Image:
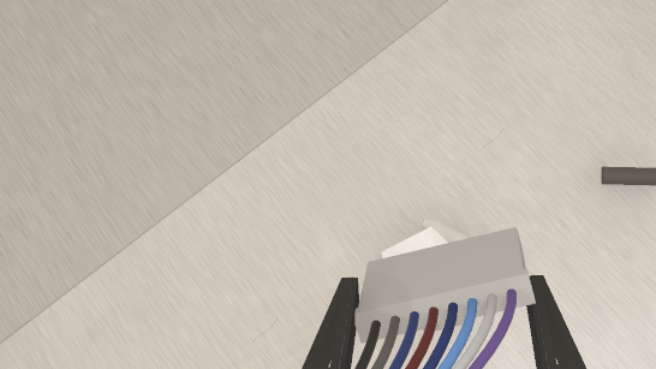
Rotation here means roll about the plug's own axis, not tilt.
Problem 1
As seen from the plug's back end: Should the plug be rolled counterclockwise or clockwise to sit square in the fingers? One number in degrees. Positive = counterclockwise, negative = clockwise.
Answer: -14
